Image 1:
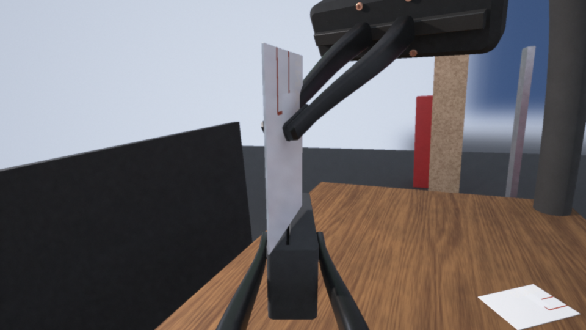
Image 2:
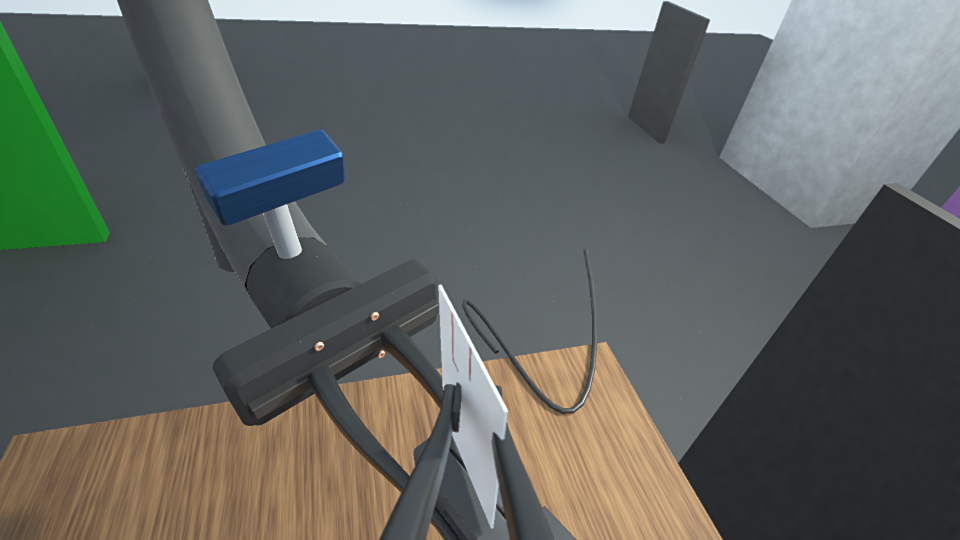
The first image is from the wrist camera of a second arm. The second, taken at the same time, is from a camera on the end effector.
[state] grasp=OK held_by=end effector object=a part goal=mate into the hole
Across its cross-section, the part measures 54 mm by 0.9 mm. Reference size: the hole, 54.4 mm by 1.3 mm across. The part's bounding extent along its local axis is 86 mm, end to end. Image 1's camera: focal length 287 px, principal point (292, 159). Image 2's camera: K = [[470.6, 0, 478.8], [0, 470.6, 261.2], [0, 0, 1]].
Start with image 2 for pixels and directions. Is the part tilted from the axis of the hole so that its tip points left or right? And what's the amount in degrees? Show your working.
Tip at (466, 466)
50 mm back along its center line: (467, 403)
If it were straight, that would be at (470, 406)
The difference has a component of 3.0 px left
At about 2.74 px/mm, that's 3.0 / 2.74 = 1.1 mm
Its back end leans asin(1.1 / 50) = 1° that way, so its tip points right
=> Right, 1 deg
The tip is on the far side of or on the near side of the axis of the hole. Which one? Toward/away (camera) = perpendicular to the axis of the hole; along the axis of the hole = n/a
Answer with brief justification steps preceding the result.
Image 2: tip at (466, 466), hole at (481, 487)
Image 1: tip at (287, 226), hole at (288, 219)
Let g be the gap along the axis, d the offset away from image 2's camera, and s the offset to the right in image 2
s ≈ -7.3 mm
In image 2 it looks 7.1 mm out along the axis: 0.37 g + 0.93 d + 0.04 s = 7.1
In image 1 it looks -3.4 mm out along the axis: 0.91 g - 0.29 d + 0.3 s = -3.4
Solving: g = 1.1 mm, d = 7.5 mm
=> Far side
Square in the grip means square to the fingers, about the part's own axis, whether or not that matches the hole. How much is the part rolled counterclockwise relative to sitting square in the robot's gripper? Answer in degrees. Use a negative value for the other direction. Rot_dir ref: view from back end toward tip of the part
+24
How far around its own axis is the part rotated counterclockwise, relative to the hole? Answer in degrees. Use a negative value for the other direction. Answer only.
-17
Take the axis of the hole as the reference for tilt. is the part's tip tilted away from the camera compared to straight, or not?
no
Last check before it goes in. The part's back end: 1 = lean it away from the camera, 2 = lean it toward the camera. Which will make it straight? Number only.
2
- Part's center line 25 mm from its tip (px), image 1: (287, 180)
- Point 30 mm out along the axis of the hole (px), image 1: (288, 167)
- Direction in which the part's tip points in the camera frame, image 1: [0.00, 0.97, 0.26]
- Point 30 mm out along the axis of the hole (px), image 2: (485, 455)
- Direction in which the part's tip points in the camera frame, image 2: [-0.03, 0.75, 0.66]
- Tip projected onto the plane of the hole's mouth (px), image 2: (466, 467)
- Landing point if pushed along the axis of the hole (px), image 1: (287, 228)
